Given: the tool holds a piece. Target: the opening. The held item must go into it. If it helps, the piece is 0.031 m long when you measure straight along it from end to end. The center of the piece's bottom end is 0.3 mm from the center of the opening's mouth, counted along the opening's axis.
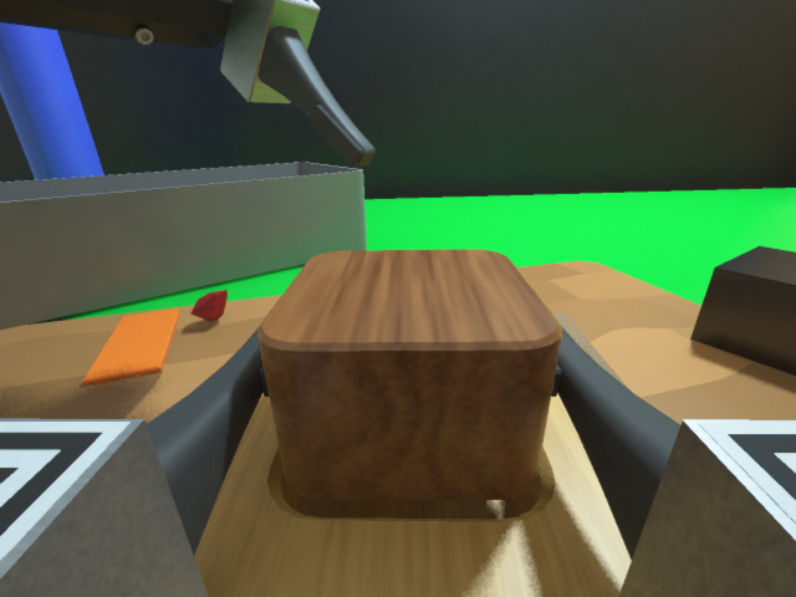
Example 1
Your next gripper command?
It's lined up and straight, so push it straight in.

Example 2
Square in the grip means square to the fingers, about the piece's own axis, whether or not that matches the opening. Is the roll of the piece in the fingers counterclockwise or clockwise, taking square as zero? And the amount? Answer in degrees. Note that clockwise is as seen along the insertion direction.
0.0°

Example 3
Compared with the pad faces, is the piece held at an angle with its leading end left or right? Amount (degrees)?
0.2° right

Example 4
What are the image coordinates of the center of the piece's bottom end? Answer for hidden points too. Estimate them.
(409, 412)

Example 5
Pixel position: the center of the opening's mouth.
(409, 413)

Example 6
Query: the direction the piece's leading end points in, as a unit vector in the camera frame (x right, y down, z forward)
[0.02, 0.91, 0.42]

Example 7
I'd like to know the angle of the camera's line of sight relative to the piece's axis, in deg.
50.6

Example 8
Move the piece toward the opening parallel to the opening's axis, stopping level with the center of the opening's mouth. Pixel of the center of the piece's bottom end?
(409, 413)
